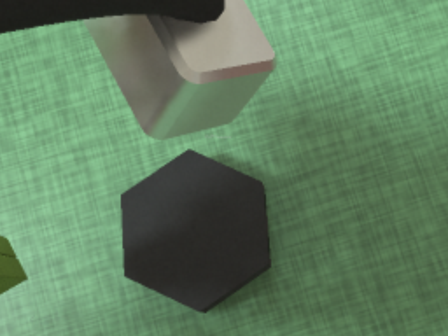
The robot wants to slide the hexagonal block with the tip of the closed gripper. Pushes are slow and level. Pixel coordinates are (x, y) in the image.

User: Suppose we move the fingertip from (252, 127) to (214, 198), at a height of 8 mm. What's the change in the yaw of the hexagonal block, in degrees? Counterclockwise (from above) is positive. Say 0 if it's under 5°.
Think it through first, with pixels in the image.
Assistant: In the image, it goes mostly down.
The center of mass is at (197, 231).
The push's line passes through the center of mass.
Pushing down, through the center of mass, slides it with almost no turn.
Answer: 0
